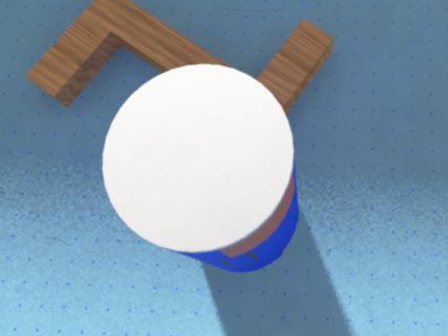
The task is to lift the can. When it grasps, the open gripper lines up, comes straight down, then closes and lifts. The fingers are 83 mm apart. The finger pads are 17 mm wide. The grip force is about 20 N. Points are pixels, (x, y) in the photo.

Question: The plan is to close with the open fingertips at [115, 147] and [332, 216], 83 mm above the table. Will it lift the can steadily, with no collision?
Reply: Yes.
